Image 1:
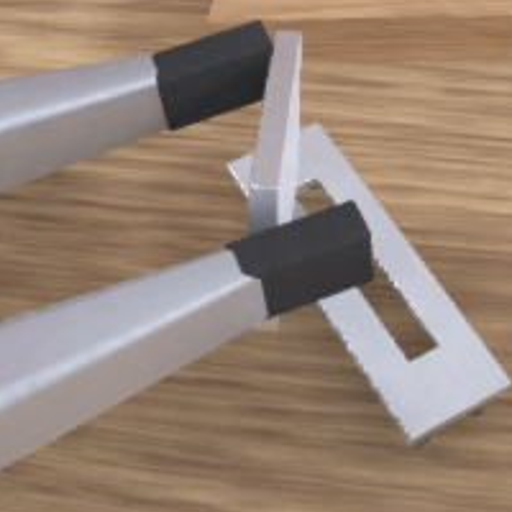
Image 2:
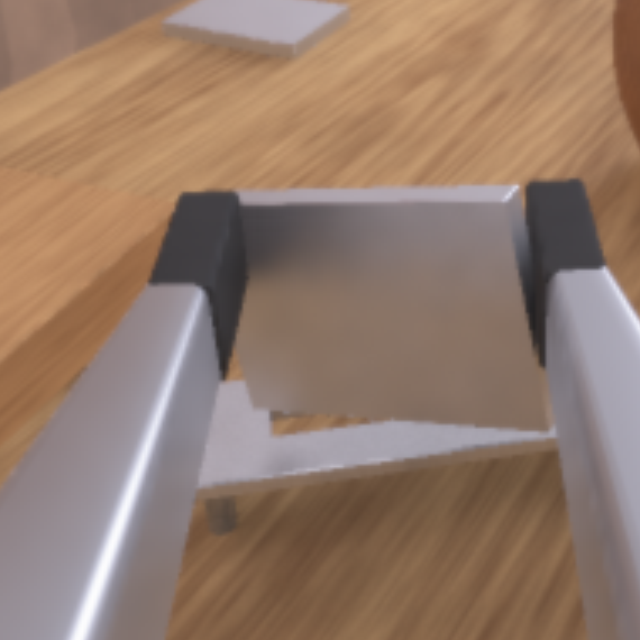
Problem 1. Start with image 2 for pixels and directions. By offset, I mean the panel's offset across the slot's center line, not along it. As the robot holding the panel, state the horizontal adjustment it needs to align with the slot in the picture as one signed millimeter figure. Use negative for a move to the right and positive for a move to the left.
-4 mm
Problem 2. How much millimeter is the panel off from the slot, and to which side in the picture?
4 mm to the left
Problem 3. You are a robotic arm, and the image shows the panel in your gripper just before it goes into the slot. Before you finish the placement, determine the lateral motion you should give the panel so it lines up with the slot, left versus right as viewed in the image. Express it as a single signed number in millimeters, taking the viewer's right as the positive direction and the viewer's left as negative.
+4 mm
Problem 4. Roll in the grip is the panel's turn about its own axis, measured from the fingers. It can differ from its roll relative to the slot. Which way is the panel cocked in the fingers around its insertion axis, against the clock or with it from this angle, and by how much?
With the clock, 25°
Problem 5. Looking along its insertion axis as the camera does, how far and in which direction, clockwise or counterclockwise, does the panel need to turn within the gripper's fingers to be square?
It needs to turn 25° counterclockwise in the fingers.
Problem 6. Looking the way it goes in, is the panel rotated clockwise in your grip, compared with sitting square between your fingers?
Yes
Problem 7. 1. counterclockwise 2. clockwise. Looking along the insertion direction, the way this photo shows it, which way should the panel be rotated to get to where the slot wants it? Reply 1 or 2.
1
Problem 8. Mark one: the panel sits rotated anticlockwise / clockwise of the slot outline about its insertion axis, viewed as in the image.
clockwise
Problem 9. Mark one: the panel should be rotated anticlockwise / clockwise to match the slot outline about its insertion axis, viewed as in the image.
anticlockwise
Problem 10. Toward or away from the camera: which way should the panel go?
Away from the camera
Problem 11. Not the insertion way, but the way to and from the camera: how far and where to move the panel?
17 mm farther from the camera
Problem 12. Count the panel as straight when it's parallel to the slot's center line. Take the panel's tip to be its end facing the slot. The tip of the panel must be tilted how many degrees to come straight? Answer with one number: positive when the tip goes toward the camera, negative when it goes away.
-10°
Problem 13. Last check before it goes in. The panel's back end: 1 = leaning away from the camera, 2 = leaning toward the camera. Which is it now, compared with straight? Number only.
1
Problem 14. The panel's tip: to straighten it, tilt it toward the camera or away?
Away, by 10°.
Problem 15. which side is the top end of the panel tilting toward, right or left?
left
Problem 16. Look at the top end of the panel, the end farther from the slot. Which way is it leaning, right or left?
Left
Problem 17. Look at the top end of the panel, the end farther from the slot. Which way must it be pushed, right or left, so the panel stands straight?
Right
